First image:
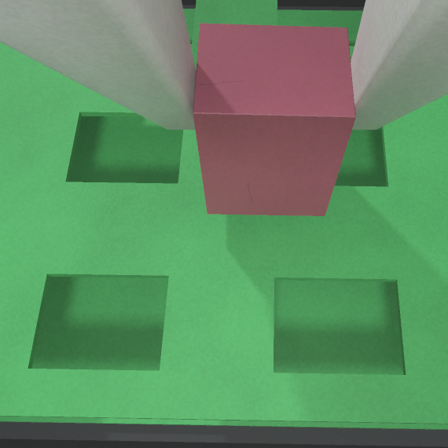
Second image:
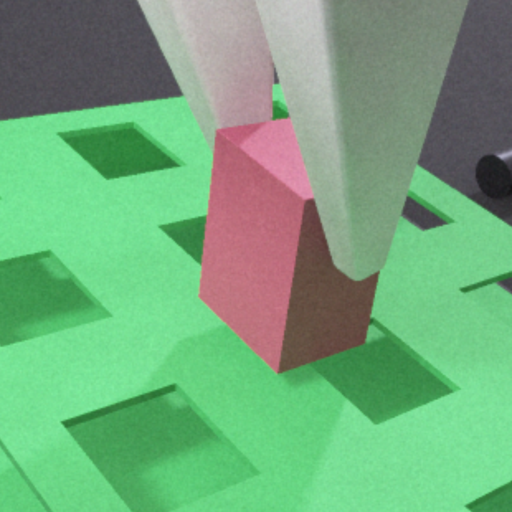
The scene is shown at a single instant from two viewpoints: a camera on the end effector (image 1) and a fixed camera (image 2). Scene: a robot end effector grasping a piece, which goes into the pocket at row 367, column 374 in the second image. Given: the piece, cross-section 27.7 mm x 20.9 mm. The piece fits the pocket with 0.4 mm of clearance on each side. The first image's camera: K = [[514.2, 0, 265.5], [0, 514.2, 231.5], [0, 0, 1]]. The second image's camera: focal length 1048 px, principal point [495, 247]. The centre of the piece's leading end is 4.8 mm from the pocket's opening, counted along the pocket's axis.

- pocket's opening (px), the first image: [330, 149]
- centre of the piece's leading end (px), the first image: [266, 177]
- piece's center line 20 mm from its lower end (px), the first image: [270, 127]
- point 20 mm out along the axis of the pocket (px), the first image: [340, 100]
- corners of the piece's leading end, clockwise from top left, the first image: [211, 140], [320, 143], [324, 216], [207, 214]
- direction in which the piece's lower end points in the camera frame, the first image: [-0.04, 0.42, 0.90]
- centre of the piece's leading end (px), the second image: [281, 321]
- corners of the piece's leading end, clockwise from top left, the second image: [198, 297], [285, 273], [365, 344], [277, 375]
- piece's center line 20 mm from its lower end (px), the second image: [294, 235]
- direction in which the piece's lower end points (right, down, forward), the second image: [-0.22, 0.84, 0.49]
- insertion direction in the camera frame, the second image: [-0.19, 0.86, 0.48]
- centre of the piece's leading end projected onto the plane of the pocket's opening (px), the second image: [279, 340]
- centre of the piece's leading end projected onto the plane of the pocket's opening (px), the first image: [266, 186]
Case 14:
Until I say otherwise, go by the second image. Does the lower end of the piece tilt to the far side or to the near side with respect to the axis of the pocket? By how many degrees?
far side, 1°
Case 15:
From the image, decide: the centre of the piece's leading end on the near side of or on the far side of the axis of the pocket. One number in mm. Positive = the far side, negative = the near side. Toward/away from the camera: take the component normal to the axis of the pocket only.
5.3
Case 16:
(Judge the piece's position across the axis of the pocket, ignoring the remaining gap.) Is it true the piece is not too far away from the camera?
No
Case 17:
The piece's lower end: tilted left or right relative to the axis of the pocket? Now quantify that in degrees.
left, 2°
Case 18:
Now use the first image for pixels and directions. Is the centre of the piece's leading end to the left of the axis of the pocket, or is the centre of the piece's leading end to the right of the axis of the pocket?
left
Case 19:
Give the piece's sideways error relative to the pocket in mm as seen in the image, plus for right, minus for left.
-15.3 mm
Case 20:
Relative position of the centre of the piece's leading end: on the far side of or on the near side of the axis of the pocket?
near side
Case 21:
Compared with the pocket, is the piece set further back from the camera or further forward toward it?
Further forward
